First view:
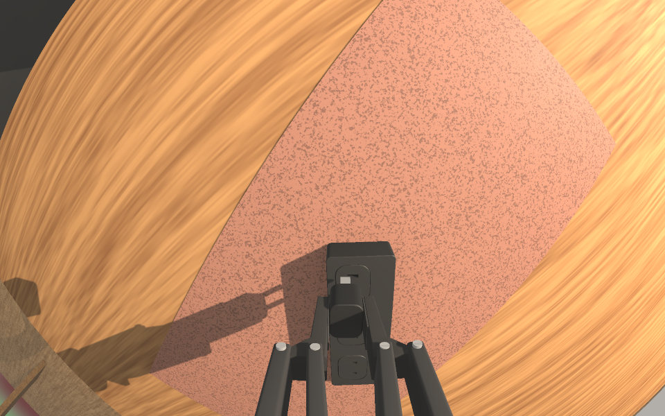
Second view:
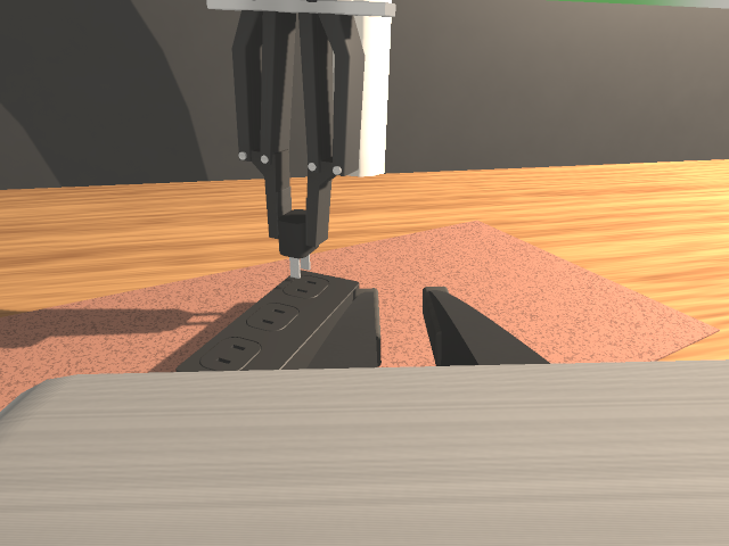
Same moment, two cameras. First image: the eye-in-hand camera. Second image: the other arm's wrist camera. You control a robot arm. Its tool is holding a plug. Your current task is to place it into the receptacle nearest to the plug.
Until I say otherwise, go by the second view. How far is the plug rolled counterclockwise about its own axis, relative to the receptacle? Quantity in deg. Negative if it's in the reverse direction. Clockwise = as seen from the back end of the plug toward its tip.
-2
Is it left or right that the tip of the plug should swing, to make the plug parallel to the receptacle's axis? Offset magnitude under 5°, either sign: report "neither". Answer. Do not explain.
neither
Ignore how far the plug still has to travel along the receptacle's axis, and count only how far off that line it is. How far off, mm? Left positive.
3.4 mm
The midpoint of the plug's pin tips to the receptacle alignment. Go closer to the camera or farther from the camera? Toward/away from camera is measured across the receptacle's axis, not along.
Closer
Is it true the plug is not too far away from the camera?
No
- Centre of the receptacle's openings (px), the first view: (352, 284)
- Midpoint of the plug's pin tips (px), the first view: (345, 285)
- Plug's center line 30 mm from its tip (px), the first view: (345, 313)
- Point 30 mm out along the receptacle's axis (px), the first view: (355, 309)
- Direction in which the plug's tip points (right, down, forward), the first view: [0.02, -0.30, 0.95]
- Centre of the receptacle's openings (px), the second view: (306, 286)
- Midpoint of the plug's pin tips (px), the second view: (300, 273)
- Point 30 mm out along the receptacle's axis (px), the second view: (305, 242)
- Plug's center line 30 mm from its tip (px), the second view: (298, 229)
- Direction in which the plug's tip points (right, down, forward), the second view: [-0.01, 0.89, 0.45]
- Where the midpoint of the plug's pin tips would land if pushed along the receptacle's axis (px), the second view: (300, 283)
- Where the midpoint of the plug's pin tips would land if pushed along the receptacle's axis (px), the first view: (344, 280)
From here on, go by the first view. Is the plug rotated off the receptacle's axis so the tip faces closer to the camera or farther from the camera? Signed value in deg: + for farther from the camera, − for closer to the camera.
-1
